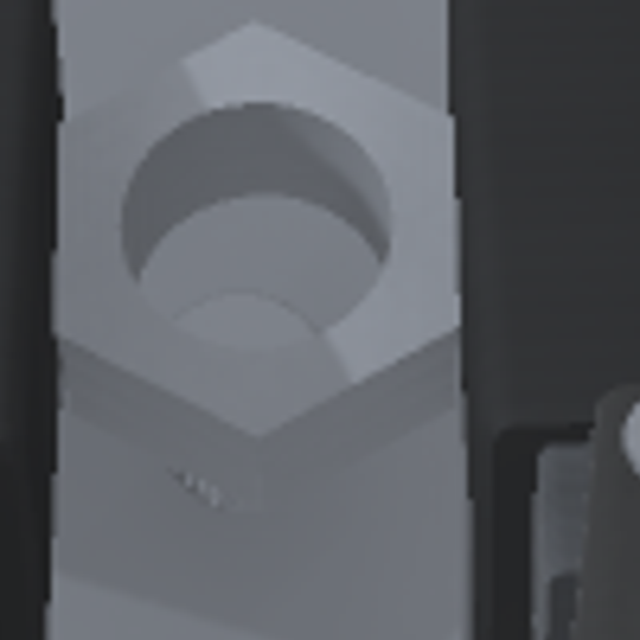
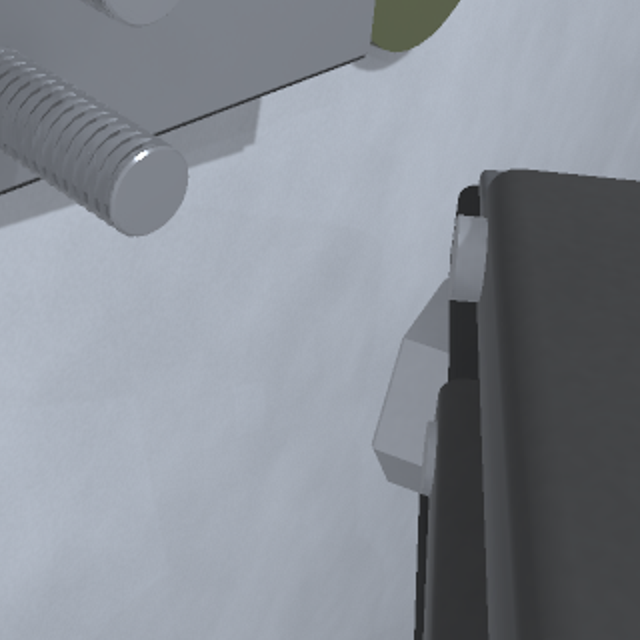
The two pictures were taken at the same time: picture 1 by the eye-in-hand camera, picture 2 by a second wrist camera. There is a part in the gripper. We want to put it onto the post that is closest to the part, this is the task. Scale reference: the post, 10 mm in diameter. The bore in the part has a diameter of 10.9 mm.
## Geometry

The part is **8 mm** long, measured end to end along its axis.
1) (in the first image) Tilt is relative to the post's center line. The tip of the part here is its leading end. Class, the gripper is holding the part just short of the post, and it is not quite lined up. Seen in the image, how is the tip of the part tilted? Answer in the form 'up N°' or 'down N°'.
down 17.5°

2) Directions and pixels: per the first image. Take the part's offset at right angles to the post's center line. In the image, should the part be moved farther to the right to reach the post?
No

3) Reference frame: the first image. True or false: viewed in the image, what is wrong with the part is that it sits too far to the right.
True

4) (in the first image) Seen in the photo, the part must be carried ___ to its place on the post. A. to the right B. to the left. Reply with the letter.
B
